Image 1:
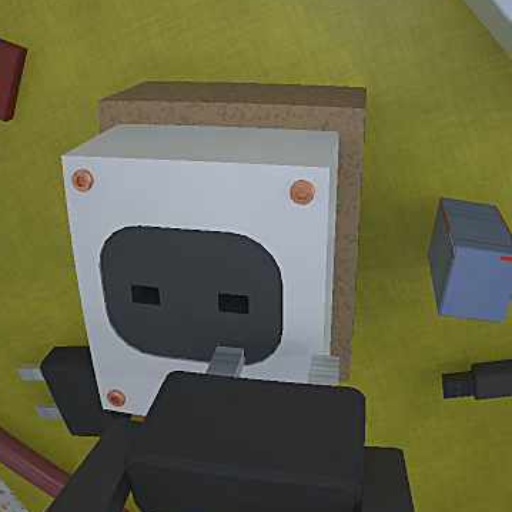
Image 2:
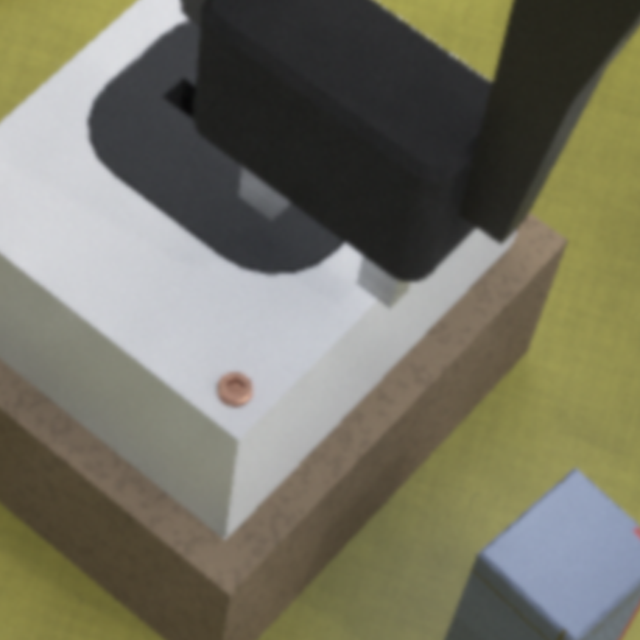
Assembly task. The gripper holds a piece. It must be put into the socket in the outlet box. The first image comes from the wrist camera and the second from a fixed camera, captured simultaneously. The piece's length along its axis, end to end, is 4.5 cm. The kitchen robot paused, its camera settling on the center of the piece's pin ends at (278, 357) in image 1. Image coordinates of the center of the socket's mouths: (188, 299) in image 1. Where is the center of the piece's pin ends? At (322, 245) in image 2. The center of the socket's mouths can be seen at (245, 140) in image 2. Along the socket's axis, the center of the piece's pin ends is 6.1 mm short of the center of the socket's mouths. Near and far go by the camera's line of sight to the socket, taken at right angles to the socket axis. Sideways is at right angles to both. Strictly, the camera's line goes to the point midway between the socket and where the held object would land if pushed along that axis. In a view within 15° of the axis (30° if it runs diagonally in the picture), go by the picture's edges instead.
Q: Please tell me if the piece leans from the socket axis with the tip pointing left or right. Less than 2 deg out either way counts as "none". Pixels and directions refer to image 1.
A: none
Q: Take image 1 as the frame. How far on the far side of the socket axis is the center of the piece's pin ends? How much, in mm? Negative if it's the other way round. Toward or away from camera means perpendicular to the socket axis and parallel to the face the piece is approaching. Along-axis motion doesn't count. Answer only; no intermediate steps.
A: 1.1
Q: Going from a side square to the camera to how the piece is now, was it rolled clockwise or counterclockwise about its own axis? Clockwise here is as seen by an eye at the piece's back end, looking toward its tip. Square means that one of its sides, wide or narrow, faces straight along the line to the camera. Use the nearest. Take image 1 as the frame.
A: counterclockwise
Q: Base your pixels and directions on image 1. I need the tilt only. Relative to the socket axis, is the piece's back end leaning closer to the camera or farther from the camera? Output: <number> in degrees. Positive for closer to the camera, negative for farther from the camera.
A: 0
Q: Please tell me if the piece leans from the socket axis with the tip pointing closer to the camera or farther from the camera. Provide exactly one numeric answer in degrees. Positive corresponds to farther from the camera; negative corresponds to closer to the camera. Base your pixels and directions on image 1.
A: 0
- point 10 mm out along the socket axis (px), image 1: (175, 321)
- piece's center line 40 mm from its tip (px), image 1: (244, 485)
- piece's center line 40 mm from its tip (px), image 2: (352, 76)
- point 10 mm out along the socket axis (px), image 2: (250, 101)
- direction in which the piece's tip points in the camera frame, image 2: [-0.03, 0.44, 0.90]
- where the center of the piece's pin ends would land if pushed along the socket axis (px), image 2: (318, 267)
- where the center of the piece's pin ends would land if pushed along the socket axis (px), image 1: (281, 343)
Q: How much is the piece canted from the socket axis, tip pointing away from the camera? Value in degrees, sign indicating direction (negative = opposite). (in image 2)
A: 0
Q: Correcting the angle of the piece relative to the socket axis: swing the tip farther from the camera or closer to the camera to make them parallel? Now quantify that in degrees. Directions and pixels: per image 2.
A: 0 deg
